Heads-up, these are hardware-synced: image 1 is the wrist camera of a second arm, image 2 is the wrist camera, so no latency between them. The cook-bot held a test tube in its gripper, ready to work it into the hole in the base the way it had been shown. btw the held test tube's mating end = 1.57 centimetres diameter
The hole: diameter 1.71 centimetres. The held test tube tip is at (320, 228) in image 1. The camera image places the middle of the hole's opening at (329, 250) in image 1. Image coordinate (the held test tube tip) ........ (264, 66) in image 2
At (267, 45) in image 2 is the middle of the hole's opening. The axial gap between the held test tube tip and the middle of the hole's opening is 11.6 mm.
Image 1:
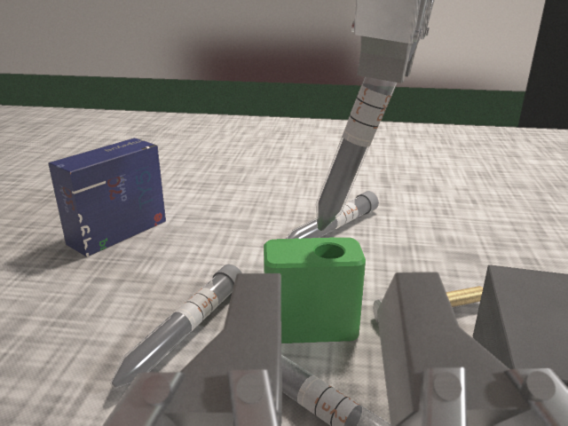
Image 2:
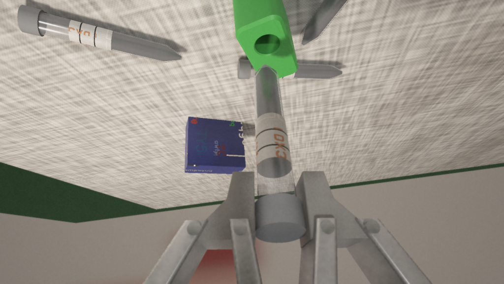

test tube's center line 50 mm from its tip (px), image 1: (351, 150)
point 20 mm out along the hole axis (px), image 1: (331, 219)
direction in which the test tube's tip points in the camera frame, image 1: [-0.31, 0.84, 0.44]
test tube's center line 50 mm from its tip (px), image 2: (269, 116)
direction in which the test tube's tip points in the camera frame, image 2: [-0.01, -0.74, 0.67]
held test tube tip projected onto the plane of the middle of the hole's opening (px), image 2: (263, 53)
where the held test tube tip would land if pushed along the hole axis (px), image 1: (319, 246)
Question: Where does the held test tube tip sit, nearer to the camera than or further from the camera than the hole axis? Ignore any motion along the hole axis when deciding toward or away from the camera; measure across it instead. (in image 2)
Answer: further
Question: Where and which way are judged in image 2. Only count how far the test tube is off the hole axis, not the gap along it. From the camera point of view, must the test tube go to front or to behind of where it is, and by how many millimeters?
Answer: To front, 6 mm
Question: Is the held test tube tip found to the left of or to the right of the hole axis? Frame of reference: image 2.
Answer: left
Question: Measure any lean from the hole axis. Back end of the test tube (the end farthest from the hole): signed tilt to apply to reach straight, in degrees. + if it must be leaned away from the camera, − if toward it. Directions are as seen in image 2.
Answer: 18°
